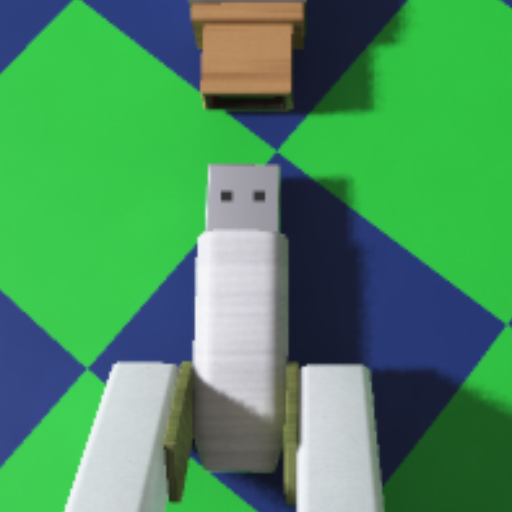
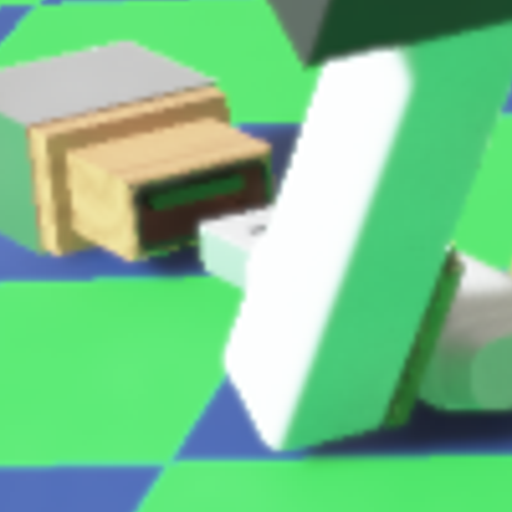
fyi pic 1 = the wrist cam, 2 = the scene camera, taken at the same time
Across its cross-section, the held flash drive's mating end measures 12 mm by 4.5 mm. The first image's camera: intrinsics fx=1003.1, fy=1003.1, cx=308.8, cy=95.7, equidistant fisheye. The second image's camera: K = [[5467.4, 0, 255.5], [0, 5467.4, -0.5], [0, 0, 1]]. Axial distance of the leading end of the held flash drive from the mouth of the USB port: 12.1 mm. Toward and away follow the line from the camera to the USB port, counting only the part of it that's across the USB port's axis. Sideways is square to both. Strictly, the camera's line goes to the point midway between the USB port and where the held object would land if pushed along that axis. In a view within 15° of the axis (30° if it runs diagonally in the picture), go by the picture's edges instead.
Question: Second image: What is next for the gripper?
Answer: It's lined up and straight, so slide it straight in.
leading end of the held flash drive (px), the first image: x=244, y=168
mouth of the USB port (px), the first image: x=246, y=102
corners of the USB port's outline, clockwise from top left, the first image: x=208, y=96, x=283, y=96, x=284, y=108, x=211, y=108
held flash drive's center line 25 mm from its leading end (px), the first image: x=241, y=314
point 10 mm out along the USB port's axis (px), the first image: x=245, y=156
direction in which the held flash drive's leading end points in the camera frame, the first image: [0.00, -0.92, 0.40]
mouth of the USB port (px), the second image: x=202, y=204
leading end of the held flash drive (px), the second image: x=259, y=233
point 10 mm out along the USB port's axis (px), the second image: x=250, y=227
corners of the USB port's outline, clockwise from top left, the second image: x=138, y=192, x=260, y=163, x=265, y=216, x=144, y=245
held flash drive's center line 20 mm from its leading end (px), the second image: x=360, y=283
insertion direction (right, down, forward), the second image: [-0.45, -0.19, 0.88]
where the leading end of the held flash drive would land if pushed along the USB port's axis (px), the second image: x=201, y=204
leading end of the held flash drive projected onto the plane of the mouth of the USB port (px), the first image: x=246, y=102
